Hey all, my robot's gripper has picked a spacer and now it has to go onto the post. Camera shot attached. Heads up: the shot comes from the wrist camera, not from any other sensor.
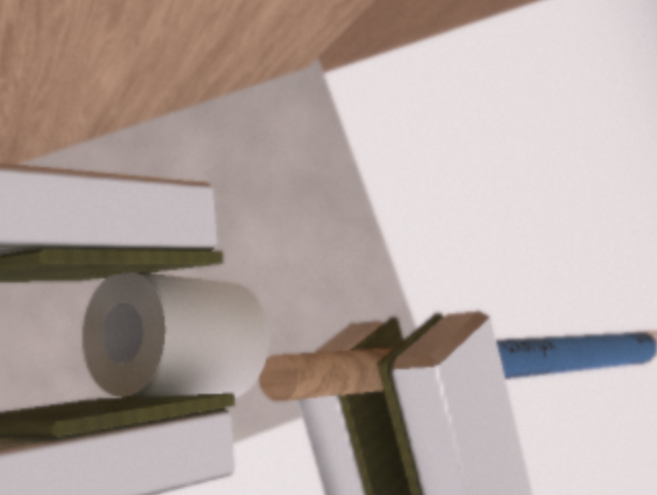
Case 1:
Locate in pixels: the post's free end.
(278, 378)

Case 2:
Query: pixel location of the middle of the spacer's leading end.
(226, 341)

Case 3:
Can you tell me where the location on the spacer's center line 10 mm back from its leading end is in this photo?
(170, 337)

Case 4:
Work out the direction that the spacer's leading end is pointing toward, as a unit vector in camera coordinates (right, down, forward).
[0.76, 0.05, 0.65]

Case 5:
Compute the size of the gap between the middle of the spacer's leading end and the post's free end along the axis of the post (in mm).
14.5

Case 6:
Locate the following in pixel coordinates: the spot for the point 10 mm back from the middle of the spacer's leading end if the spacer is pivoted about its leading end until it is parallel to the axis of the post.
(178, 343)

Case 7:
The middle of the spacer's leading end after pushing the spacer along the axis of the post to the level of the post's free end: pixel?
(288, 338)

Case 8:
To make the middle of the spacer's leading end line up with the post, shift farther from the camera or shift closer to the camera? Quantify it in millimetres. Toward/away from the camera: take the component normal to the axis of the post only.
2.2 mm farther

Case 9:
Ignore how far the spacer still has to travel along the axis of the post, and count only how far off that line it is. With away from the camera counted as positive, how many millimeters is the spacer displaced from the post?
-2.2 mm

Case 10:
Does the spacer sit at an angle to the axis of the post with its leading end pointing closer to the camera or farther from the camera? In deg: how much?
8° closer
